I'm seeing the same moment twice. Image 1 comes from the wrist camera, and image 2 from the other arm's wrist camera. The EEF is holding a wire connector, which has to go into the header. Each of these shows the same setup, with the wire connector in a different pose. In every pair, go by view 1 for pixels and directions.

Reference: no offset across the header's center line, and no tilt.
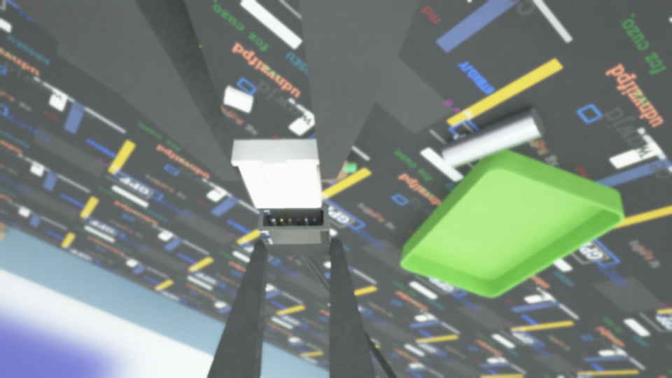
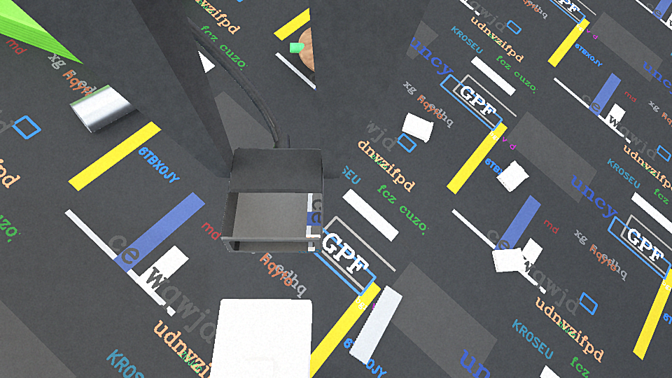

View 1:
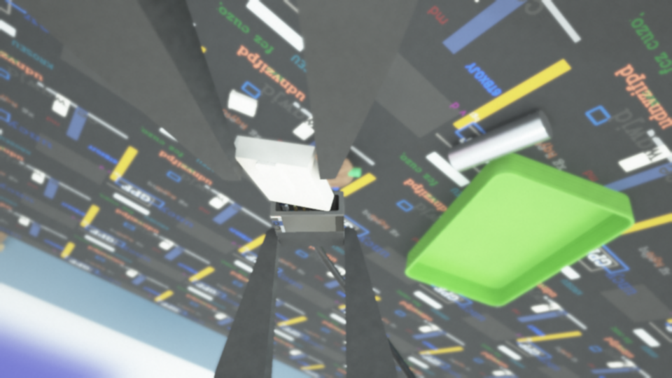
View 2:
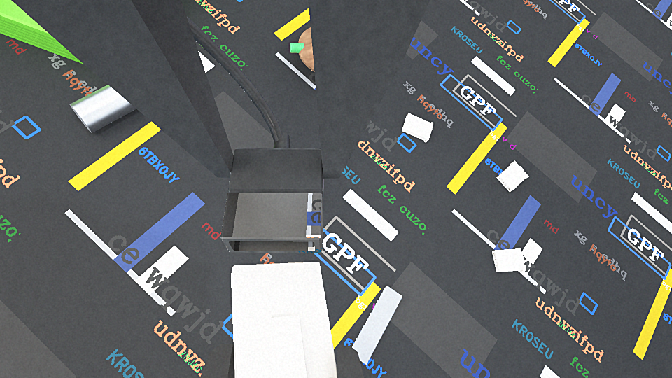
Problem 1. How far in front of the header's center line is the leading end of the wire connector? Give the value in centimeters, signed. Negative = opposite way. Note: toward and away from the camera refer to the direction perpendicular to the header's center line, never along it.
0.09

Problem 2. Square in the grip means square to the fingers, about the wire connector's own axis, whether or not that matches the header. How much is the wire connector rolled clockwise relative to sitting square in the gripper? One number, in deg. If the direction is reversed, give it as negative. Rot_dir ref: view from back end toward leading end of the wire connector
16.0
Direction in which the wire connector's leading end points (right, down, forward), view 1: [0.19, 0.43, 0.88]
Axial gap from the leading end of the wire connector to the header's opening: 0.54 cm

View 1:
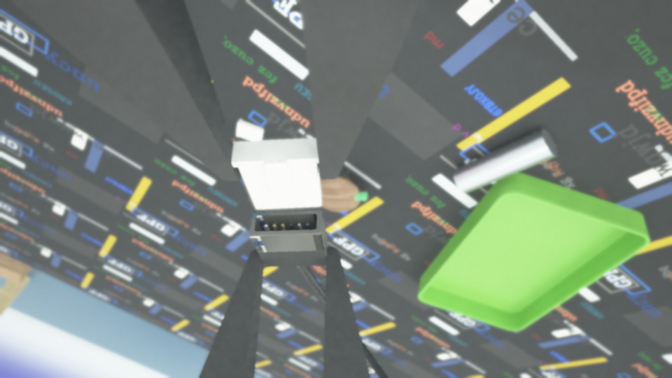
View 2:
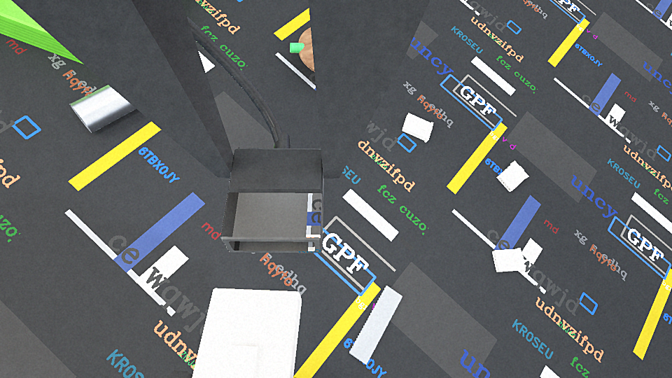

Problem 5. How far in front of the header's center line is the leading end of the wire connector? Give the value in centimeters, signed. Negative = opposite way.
-0.07

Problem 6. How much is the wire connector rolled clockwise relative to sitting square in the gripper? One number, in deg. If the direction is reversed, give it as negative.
-2.3
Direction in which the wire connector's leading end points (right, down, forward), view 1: [0.01, 0.47, 0.88]
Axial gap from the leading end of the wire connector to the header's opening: 1.01 cm

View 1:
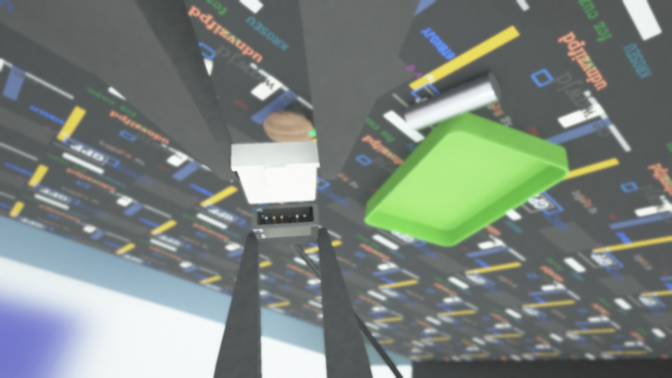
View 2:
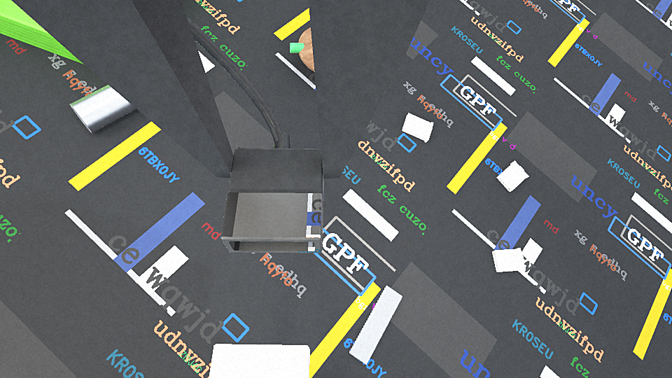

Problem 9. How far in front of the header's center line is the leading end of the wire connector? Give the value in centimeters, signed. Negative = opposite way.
0.01

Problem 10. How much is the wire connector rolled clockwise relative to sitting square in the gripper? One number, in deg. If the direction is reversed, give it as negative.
-4.2
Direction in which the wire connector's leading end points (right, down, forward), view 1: [-0.07, 0.36, 0.93]
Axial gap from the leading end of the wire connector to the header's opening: 2.09 cm
